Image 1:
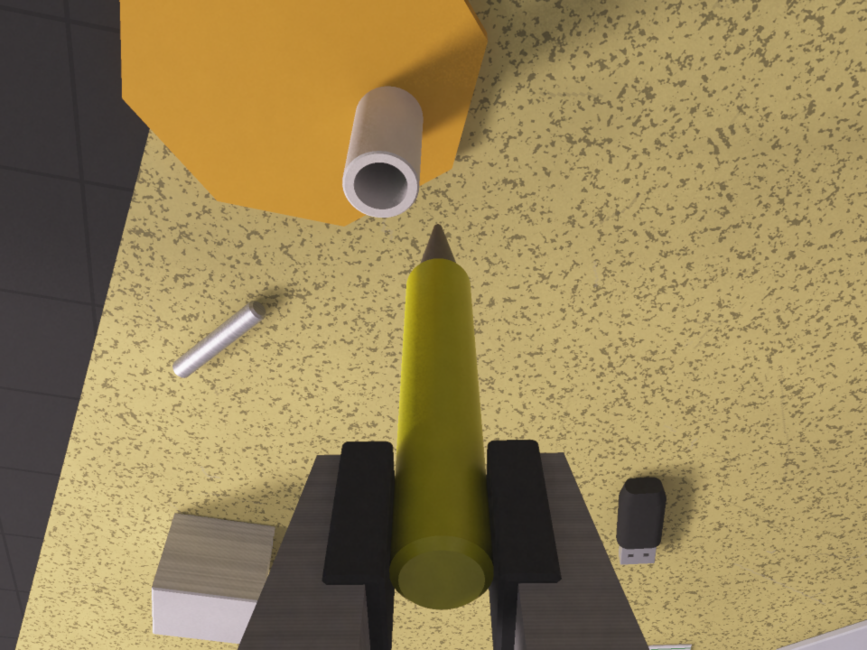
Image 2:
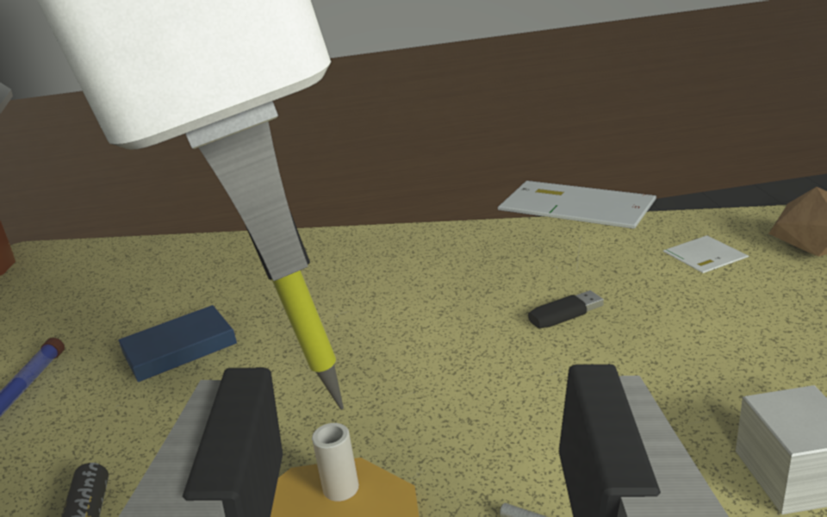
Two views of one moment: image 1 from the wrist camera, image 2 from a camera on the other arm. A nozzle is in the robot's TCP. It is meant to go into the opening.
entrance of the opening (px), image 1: [380, 186]
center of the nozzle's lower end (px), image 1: [437, 227]
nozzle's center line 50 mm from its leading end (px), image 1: [439, 374]
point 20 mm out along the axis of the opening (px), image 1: [373, 247]
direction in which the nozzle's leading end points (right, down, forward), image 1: [0.00, -0.52, 0.85]
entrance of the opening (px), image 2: [330, 434]
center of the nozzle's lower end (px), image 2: [341, 408]
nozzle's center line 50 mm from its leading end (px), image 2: [300, 310]
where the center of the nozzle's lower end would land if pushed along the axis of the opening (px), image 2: [342, 412]
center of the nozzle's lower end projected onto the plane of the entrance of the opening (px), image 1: [437, 221]
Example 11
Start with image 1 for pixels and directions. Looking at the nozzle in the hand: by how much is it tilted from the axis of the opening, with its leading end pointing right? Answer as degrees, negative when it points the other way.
-0.1
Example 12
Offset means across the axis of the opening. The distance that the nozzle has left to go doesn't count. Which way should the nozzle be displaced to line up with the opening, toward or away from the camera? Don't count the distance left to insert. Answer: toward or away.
toward
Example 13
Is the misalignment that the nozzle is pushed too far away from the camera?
Yes
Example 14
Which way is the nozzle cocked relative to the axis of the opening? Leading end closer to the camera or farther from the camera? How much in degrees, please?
farther, 9.6 deg
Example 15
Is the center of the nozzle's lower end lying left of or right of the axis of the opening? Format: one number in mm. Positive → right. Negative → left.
11.6
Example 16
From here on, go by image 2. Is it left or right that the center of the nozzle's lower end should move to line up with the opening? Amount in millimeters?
left, 6.5 mm
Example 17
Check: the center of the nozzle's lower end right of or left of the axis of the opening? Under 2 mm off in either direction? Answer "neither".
right
